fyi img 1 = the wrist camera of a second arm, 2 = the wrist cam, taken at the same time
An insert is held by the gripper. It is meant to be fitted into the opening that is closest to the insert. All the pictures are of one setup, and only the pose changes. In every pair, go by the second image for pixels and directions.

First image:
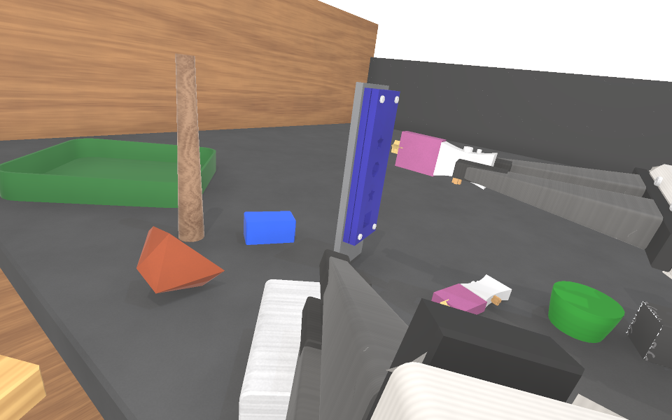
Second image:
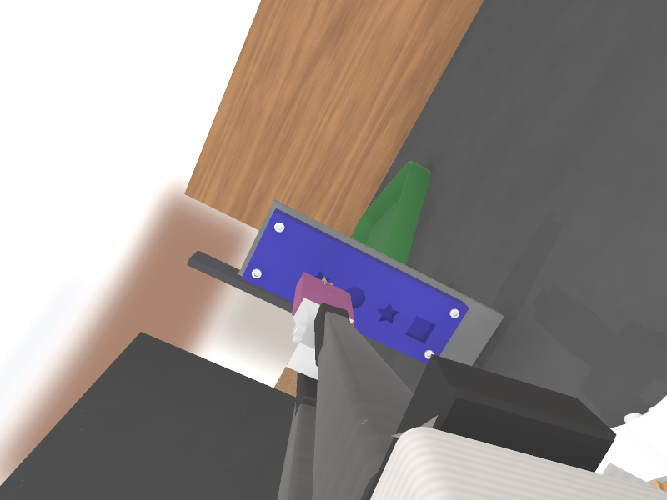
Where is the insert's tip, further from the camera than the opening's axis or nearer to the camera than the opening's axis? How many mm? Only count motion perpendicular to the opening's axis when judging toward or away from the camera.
1 mm nearer
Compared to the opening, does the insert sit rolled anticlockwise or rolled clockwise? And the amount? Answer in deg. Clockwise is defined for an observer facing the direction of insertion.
0°
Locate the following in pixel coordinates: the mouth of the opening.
(319, 281)
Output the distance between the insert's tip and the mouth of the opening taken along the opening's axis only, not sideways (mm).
9

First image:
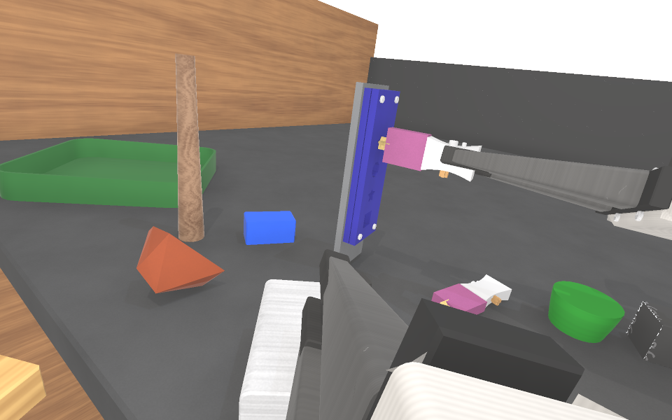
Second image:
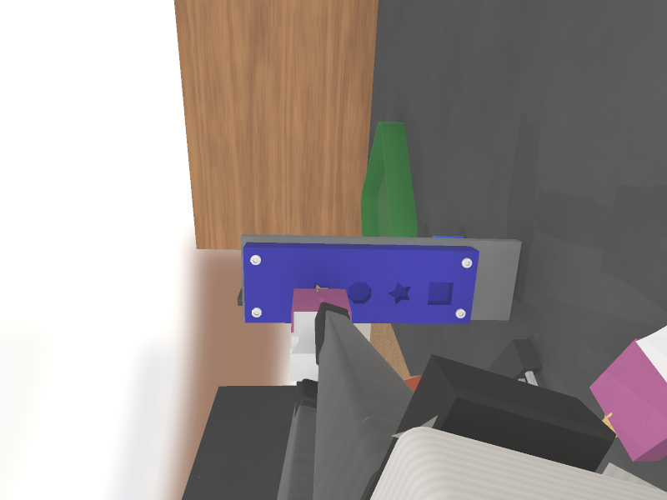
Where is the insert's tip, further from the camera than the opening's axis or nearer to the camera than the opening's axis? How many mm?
0 mm
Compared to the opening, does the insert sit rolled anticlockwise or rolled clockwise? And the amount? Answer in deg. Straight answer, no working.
0°
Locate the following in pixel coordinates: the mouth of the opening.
(318, 292)
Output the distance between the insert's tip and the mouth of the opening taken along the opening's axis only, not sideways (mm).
0

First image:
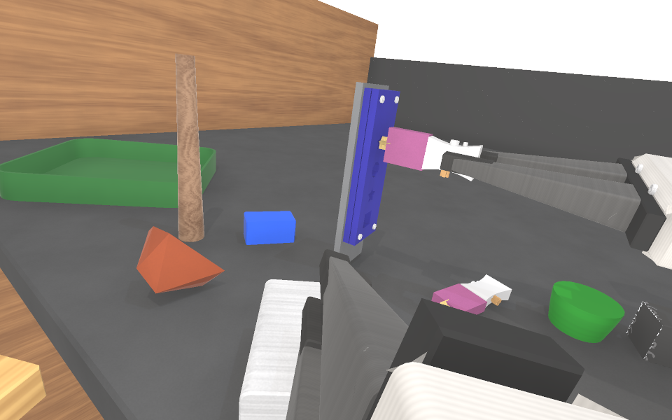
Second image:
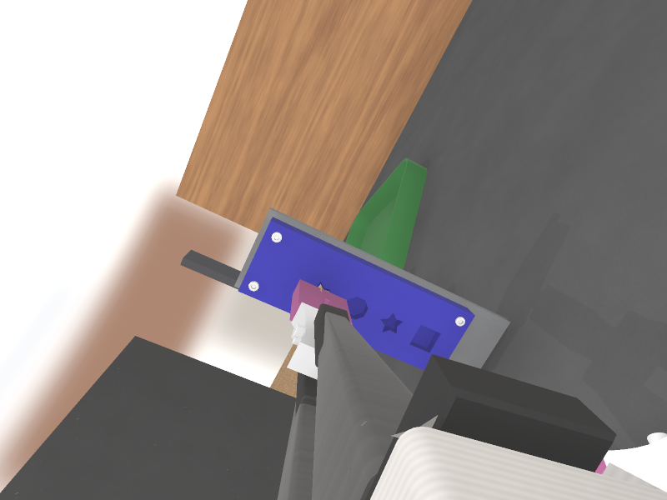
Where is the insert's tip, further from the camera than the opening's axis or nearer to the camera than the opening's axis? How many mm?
0 mm
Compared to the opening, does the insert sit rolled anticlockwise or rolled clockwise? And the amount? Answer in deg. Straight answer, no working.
0°
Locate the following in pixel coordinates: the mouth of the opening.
(319, 292)
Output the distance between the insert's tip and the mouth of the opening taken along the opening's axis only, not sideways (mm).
1
